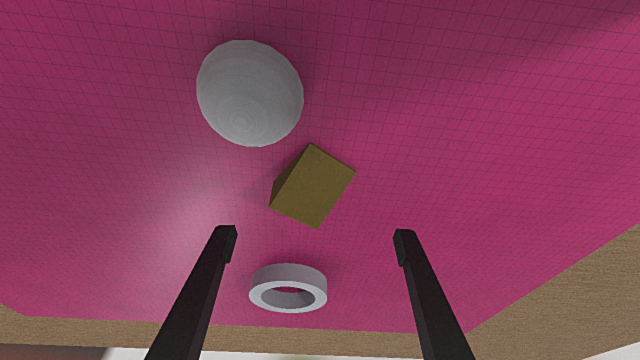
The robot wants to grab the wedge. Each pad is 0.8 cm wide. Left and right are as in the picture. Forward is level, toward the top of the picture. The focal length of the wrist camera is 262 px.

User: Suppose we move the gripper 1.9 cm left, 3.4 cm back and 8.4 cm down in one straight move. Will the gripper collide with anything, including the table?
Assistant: No.

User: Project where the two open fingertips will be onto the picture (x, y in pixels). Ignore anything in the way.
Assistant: (247, 168) and (342, 170)

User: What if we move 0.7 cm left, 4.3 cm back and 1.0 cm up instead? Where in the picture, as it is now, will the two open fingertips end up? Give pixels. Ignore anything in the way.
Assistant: (236, 287) and (370, 290)

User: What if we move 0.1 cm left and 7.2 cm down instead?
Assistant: (261, 142) and (372, 144)

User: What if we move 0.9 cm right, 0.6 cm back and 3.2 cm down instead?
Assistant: (266, 190) and (396, 193)

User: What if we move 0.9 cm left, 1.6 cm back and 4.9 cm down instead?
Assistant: (245, 182) and (360, 184)
